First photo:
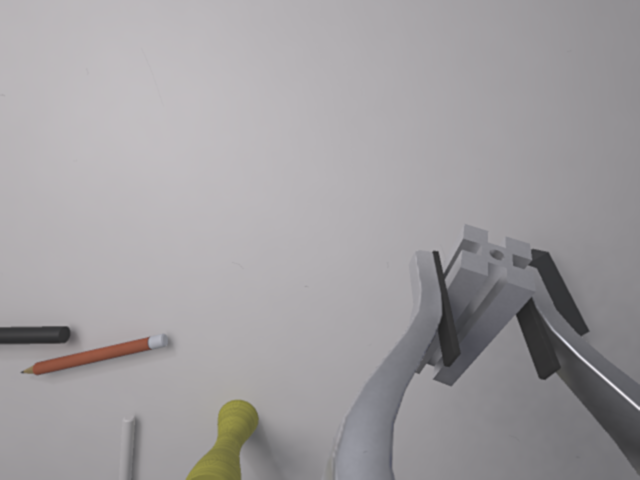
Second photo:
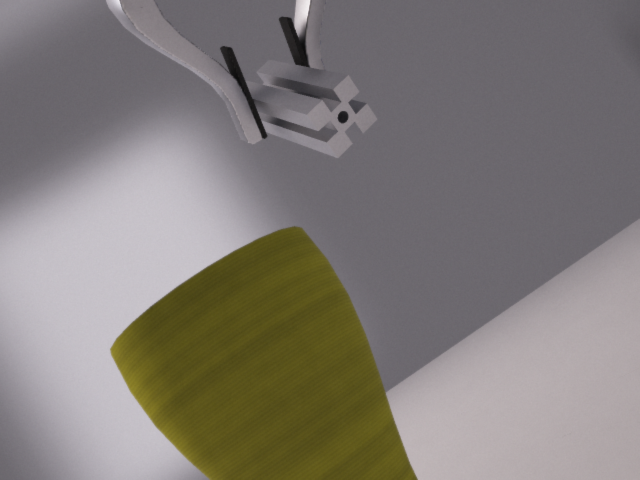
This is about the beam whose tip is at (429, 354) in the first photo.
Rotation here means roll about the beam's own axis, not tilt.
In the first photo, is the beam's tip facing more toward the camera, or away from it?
away
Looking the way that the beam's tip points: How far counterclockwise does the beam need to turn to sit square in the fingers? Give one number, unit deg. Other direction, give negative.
15
